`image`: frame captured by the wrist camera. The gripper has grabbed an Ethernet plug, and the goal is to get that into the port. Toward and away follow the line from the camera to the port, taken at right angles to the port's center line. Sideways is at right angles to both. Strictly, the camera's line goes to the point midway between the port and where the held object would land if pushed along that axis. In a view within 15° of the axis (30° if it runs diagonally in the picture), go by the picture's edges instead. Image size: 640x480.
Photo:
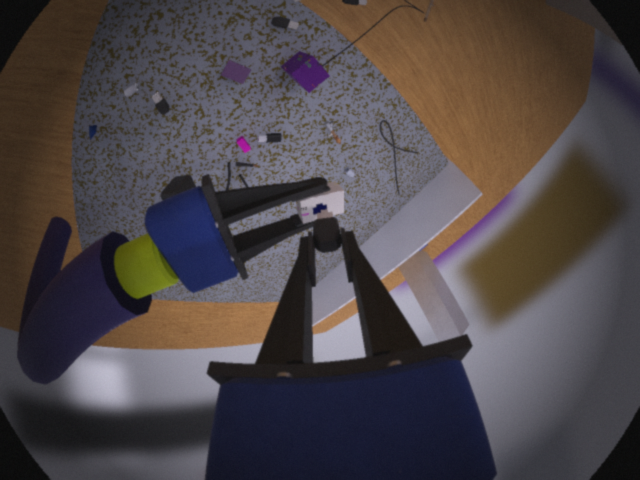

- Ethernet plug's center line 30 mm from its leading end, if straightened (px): (341, 241)
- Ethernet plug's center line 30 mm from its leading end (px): (327, 238)
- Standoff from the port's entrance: 11.9 mm
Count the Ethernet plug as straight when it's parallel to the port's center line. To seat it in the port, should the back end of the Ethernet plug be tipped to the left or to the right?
right
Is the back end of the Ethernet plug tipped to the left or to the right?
left
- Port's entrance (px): (319, 209)
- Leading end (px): (325, 216)
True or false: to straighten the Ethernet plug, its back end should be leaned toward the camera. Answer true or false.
false
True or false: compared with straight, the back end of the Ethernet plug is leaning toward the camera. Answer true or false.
true
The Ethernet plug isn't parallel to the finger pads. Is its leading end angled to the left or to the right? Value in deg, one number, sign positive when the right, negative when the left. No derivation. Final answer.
0
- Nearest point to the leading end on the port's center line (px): (325, 217)
